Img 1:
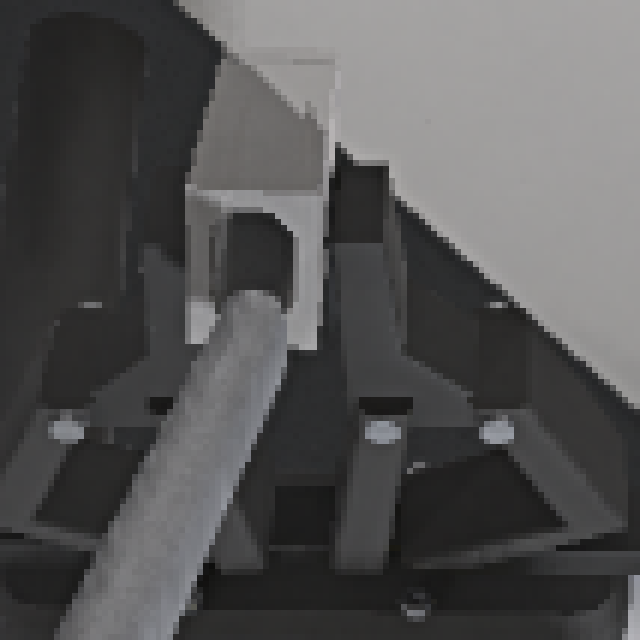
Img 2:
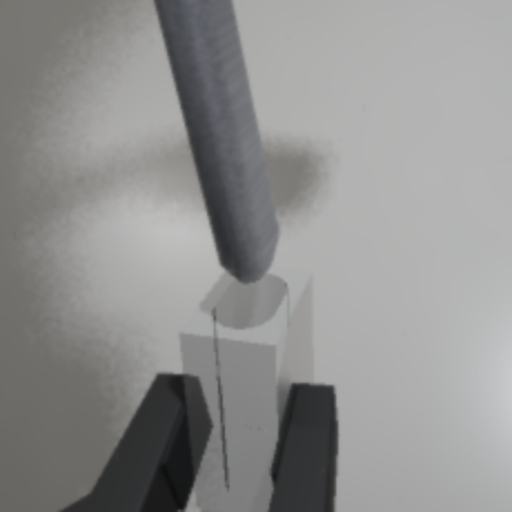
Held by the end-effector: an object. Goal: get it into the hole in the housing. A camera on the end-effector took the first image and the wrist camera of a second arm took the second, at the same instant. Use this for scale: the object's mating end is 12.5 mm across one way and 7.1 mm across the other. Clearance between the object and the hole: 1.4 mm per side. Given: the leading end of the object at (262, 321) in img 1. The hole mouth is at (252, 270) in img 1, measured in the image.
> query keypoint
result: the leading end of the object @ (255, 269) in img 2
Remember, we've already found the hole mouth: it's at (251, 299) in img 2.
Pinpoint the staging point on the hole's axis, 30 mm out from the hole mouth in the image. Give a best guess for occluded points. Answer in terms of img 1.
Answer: (224, 418)
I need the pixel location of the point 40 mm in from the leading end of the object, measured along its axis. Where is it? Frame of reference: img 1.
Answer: (158, 546)
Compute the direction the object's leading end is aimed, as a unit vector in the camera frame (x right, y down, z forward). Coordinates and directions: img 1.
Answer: [0.23, -0.58, 0.78]
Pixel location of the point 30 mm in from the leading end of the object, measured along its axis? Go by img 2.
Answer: (212, 78)
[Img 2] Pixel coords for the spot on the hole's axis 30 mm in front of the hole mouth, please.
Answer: (242, 122)
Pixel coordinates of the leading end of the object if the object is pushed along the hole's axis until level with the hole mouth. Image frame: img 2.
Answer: (257, 309)
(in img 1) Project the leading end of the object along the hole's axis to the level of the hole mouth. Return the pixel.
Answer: (268, 288)
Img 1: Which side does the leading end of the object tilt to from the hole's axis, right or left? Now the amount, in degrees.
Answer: Right, 9°
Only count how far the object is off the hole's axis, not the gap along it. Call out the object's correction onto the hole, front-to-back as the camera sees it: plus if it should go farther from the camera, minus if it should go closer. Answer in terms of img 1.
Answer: -2.0 mm
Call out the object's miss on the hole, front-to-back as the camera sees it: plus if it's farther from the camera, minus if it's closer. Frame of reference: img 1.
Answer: +2.0 mm
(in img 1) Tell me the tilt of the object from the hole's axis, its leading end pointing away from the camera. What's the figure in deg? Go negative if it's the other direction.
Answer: -3
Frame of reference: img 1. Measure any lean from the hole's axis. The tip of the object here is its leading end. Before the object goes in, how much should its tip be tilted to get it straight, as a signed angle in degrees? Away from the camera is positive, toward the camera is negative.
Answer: +3°
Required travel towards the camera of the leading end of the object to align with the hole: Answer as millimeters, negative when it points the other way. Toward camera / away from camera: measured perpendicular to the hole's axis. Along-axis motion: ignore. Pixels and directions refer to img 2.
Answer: -2.8
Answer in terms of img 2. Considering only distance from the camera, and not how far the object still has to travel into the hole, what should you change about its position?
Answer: Move it farther from the camera
